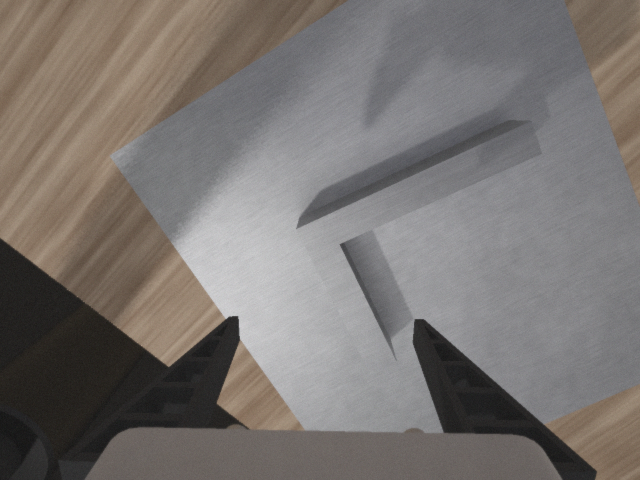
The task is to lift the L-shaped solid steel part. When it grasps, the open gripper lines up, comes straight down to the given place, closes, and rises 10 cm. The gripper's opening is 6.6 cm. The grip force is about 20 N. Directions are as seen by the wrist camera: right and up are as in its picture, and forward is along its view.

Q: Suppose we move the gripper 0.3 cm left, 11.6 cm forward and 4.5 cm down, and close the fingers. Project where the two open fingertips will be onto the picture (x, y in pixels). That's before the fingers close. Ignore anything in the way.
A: (269, 358) and (369, 360)

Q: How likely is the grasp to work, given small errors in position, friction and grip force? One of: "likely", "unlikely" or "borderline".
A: unlikely

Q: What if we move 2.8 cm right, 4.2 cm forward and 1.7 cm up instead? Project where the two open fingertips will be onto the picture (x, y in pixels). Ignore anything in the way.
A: (314, 273) and (452, 275)

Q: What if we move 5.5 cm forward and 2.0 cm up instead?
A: (260, 265) and (388, 267)

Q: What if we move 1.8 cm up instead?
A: (239, 279) and (413, 282)

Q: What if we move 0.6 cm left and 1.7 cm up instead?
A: (224, 284) and (398, 287)
